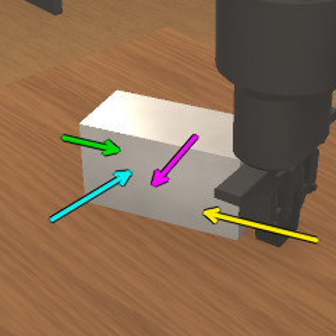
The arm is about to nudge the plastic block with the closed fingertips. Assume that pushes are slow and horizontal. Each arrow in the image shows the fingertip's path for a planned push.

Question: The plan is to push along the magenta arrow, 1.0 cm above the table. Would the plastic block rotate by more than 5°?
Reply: Yes.
